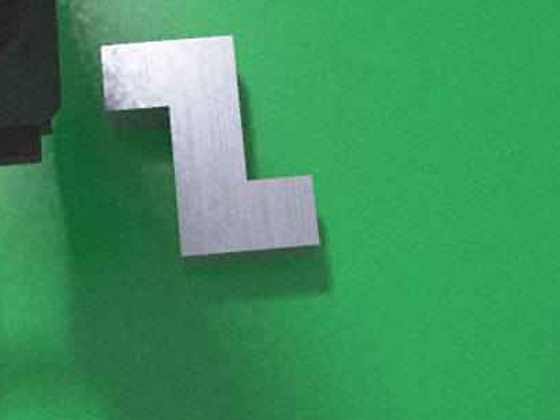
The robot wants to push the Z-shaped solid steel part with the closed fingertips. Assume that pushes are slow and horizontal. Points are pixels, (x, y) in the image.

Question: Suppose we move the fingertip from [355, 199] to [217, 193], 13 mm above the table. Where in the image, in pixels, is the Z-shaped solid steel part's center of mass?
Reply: [207, 153]

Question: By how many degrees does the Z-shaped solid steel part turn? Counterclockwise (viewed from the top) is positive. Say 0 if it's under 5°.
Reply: -16
